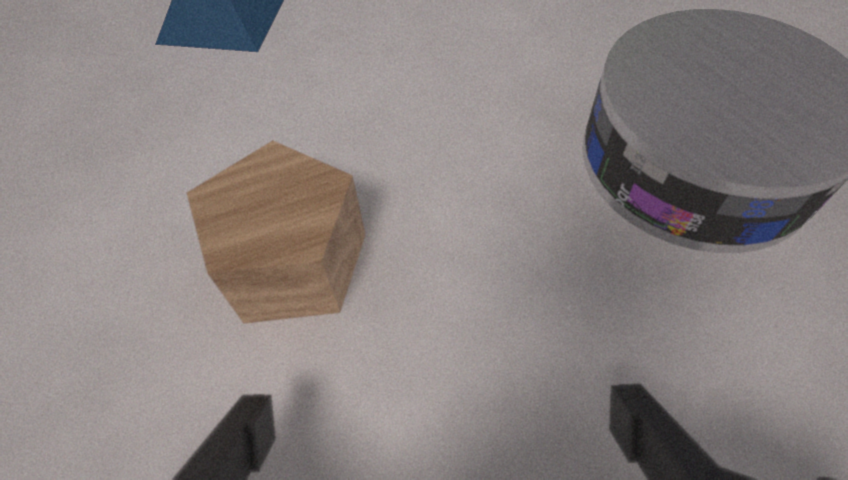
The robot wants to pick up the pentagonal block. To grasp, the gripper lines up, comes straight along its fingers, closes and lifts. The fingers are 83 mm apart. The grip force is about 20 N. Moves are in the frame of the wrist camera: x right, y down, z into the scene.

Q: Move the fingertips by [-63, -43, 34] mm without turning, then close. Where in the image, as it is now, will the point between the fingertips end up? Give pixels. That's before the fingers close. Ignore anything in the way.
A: [232, 238]

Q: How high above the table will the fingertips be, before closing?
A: 21 mm

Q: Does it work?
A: Yes.

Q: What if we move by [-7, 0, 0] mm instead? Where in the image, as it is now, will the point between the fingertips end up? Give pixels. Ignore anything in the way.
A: [410, 411]

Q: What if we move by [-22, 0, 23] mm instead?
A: [362, 387]

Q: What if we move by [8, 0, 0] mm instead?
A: [474, 411]

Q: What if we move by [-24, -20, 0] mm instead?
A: [345, 330]
